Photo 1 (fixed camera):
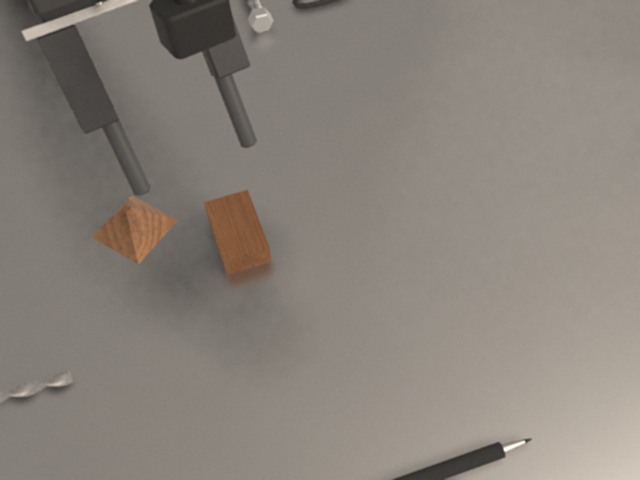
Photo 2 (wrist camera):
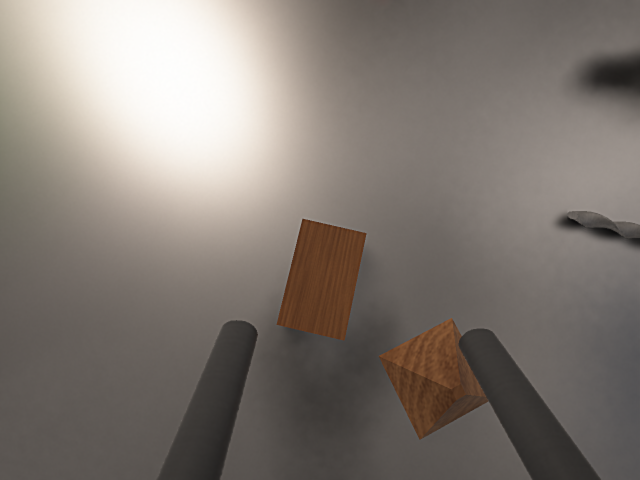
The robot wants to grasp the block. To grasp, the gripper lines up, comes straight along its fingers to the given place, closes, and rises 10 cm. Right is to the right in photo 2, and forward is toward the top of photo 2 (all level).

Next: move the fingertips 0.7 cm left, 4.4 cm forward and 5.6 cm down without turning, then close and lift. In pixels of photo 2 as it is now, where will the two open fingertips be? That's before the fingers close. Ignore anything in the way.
(267, 232) and (389, 237)

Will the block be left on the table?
No

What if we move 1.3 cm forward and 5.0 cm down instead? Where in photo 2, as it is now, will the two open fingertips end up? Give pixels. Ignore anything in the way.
(277, 290) and (408, 295)

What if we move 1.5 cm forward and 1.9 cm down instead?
(268, 284) and (432, 290)
